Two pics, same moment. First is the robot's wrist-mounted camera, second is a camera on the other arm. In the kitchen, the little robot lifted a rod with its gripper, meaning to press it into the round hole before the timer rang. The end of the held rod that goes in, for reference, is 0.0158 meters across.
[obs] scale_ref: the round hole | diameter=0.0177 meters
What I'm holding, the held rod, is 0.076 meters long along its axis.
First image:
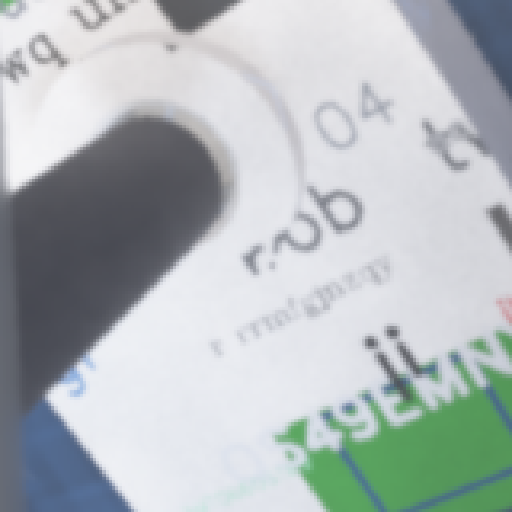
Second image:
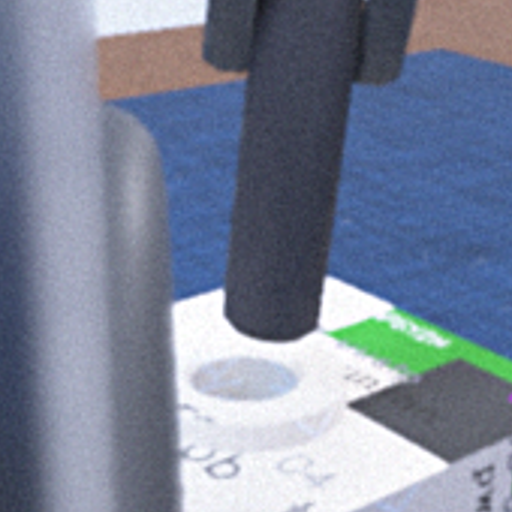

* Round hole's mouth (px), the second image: (244,373)
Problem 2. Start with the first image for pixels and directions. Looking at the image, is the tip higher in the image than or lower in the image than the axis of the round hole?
Higher
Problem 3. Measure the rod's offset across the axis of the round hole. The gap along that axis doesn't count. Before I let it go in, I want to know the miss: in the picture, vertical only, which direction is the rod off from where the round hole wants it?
Up
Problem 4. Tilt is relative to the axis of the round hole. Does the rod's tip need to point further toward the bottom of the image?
No
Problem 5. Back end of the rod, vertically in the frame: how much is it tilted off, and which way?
5°, up
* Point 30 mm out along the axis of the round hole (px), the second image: (245,200)
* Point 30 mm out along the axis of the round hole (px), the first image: (70,294)
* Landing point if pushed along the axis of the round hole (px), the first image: (183,150)
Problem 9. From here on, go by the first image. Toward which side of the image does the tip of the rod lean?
Right
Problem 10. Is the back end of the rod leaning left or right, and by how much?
Left, 4°
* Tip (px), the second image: (269,330)
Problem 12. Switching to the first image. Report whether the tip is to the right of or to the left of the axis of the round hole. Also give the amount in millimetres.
3 mm right
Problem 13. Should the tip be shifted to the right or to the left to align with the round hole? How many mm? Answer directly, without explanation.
3 mm left
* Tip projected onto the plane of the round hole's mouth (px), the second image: (268,381)
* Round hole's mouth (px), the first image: (159,177)
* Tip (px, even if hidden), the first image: (160,180)
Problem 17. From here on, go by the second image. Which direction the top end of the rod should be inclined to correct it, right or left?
It should be inclined to the left.
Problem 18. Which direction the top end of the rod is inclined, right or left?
It is inclined to the right.
